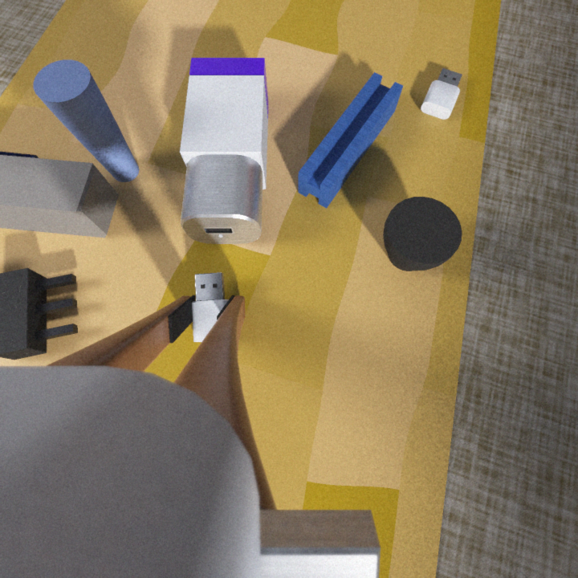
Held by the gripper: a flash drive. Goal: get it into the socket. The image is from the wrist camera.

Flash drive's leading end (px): (209, 273)
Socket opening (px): (218, 230)
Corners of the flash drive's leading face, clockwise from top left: (194, 274), (221, 272), (223, 273), (197, 274)
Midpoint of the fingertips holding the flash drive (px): (214, 306)
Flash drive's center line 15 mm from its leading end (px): (211, 307)
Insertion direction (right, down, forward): [0.00, -0.95, 0.33]
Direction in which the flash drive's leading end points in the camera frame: [-0.06, -1.00, 0.04]
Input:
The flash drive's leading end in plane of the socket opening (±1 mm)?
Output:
No
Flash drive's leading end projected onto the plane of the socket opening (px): (212, 233)
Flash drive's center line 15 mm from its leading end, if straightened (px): (206, 305)
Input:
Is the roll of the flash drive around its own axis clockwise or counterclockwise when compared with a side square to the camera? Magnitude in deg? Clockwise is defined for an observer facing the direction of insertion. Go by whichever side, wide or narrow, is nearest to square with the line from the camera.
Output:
Counterclockwise, 12 deg
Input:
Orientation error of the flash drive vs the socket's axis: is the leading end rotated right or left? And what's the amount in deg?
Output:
Left, 7 deg
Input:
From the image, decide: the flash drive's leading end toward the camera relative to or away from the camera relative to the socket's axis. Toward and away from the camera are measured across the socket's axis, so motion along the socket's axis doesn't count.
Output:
Away
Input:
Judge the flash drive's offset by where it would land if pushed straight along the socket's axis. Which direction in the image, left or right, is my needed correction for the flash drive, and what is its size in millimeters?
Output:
Right, 3 mm
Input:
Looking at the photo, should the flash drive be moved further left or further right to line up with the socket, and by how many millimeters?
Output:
Further right, 3 mm
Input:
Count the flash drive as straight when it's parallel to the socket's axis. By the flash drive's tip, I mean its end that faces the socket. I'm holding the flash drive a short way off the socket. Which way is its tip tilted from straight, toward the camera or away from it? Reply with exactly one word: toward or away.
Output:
toward
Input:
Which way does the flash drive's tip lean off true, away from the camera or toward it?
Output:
Toward
